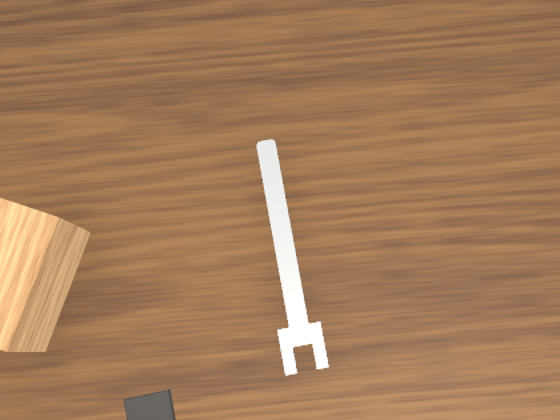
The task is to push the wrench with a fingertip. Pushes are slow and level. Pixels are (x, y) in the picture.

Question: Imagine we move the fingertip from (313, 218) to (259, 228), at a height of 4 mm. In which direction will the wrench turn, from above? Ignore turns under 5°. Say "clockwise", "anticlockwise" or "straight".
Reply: anticlockwise
